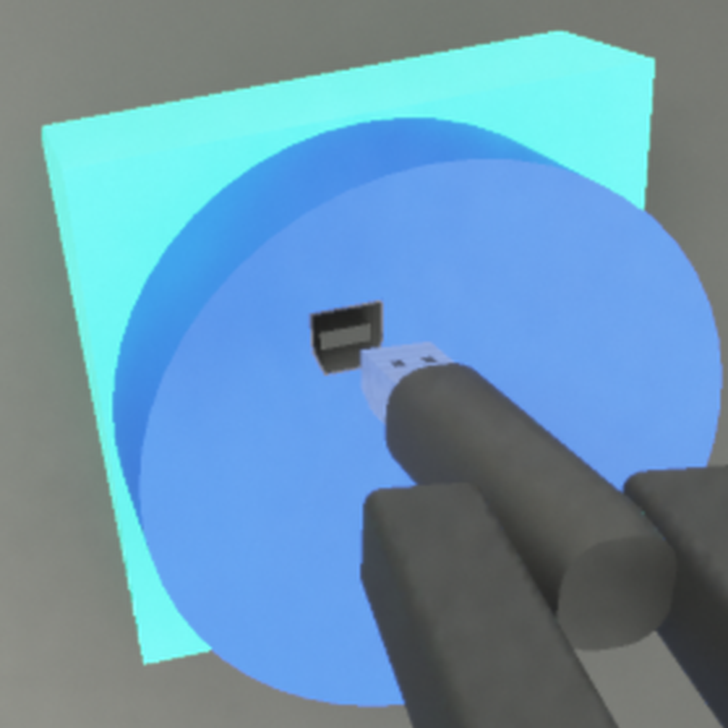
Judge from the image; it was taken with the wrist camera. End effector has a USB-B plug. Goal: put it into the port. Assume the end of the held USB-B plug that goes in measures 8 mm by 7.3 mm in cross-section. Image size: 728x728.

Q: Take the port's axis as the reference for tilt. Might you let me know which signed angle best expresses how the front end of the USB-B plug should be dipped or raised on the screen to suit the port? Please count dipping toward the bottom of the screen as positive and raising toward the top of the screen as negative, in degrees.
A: -2°

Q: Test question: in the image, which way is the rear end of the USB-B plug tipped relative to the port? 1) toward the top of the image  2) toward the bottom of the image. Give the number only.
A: 1

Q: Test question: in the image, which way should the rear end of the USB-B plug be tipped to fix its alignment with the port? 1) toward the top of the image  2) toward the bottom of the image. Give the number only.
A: 2

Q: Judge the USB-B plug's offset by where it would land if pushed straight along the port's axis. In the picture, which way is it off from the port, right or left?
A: right

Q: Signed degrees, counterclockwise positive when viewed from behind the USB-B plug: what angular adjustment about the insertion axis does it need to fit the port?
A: +5

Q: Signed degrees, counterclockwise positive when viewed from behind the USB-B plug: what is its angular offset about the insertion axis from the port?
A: -5

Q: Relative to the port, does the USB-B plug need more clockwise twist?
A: No.
